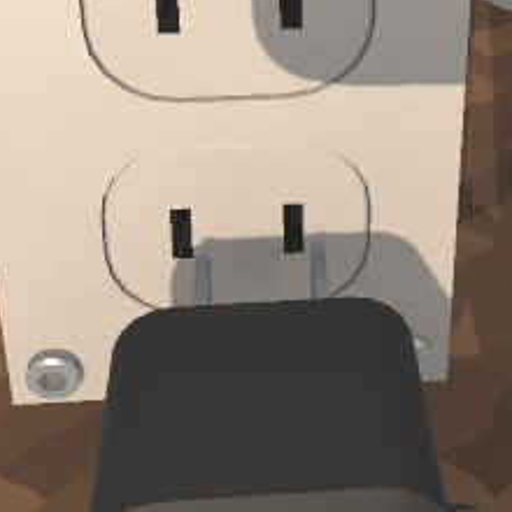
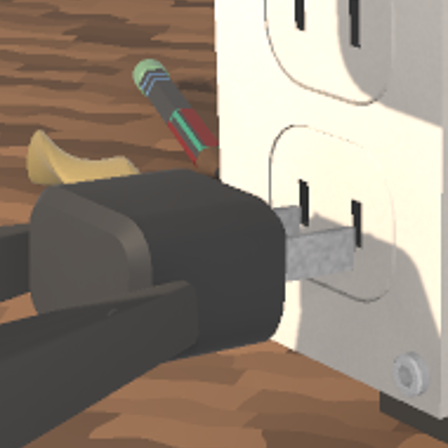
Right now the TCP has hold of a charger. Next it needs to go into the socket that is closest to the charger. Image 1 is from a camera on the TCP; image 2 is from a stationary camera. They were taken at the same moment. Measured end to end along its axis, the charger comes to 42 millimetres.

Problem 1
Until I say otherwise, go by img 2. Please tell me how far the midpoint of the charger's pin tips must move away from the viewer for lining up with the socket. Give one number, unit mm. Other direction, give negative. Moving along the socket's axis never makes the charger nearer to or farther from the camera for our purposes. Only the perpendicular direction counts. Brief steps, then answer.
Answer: Img 2: tip at (325, 236), socket at (330, 213)
Img 1: tip at (260, 264), socket at (237, 231)
Let g be the gap along the axis, d the offset away from img 2's camera, and s the offset downward in img 2
s ≈ 3.1 mm
In img 2 it looks 1.5 mm out along the axis: 0.81 g + 0.58 d = 1.5
In img 1 it looks 2.6 mm across the axis (right is positive): -0.91 d + 0.42 s = 2.6
Solving: g = 2.9 mm, d = -1.4 mm
=> 1.4

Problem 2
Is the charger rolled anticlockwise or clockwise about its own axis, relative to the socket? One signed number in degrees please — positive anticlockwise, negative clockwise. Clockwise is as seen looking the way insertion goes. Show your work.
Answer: Across its tip, its midline runs from (324, 257) to (326, 215)
Matched to the socket, that would run from (324, 257) to (326, 215)
So it's rolled about 0°
=> 0

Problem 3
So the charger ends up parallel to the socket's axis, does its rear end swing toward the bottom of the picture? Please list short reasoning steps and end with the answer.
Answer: Tip at (325, 236)
30 mm back along its center line: (154, 265)
If it were straight, that would be at (154, 281)
The difference has a component of 15.5 px toward the top of the picture
At about 7.27 px/mm, that's 15.5 / 7.27 = 2.1 mm
Its rear end leans asin(2.1 / 30) = 4° that way, so its tip points toward the bottom of the picture
=> Yes

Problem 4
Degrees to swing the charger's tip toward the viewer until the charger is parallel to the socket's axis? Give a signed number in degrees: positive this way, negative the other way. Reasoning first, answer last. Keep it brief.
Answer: If it were straight, the charger would be seen about 55° from end-on
It's seen about 53° from end-on
Its rear end leans 55 - 53 = 2° toward the viewer, so its tip points away from the viewer
=> 2
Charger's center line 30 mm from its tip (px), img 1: (267, 488)
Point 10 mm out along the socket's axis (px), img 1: (237, 296)
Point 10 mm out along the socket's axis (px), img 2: (275, 227)
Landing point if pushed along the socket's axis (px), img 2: (340, 232)
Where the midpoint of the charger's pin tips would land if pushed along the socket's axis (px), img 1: (260, 246)
